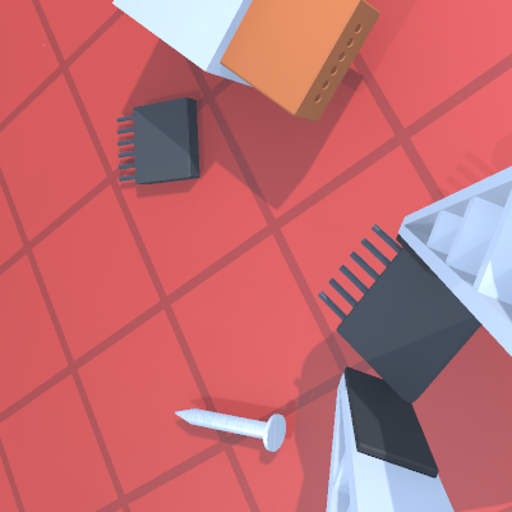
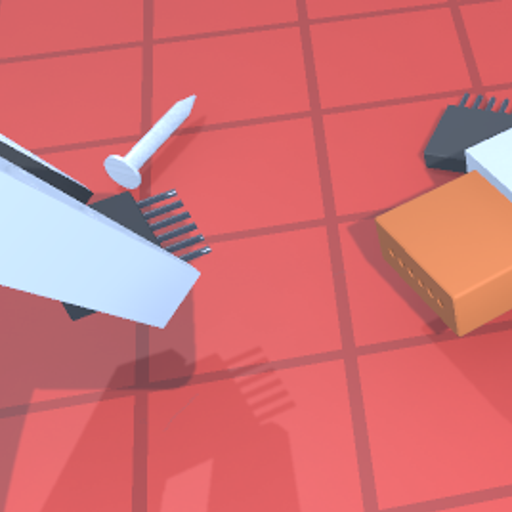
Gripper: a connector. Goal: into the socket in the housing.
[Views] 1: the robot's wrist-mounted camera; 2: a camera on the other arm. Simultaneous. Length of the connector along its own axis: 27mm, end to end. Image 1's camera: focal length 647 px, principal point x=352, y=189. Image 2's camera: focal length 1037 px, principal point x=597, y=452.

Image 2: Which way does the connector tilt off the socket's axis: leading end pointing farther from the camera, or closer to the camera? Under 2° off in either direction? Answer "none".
Closer

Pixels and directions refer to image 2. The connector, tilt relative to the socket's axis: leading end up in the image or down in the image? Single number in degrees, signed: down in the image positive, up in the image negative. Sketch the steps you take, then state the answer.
Leading end at x=192, y=219
10 mm back along its center line: x=141, y=238
If it were straight, that would be at x=143, y=241
The difference has a component of 3.6 px up in the image
At about 5.66 px/mm, that's 3.6 / 5.66 = 0.6 mm
Its tail end leans asin(0.6 / 10) = 3° that way, so its leading end points down in the image
Answer: +3

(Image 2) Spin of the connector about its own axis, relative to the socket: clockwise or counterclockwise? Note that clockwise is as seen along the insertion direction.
Clockwise

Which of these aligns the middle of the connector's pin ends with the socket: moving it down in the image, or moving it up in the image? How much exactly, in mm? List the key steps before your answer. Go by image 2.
Leading end at x=192, y=219, socket at x=415, y=277
Gap along the axis ≈ 29.4 mm
Pushed straight in, it lands at x=327, y=159
Its miss has a component of 144.5 px up in the image
Scale that way ≈ 5.24 px/mm
Offset = 144.5 / 5.24 = 27.6 mm
Answer: 27.6 mm down

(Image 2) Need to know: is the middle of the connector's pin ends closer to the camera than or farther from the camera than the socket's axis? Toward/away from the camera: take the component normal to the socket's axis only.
Farther

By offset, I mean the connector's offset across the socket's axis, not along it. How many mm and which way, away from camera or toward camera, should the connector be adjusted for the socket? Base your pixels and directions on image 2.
16.9 mm toward the camera.

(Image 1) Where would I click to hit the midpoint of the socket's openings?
x=338, y=63

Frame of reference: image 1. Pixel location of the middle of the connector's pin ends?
x=346, y=260

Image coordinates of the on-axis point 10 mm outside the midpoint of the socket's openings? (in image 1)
x=372, y=86

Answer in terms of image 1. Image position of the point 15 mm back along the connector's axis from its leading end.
x=401, y=312

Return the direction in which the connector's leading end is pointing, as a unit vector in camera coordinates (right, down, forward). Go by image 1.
[-0.69, -0.62, 0.37]

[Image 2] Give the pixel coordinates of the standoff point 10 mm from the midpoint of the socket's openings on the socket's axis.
x=371, y=300

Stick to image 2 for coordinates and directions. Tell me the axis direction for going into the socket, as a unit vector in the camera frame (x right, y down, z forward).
[0.78, -0.50, 0.37]

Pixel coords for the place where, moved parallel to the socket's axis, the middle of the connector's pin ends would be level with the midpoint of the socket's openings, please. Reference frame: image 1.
x=246, y=180
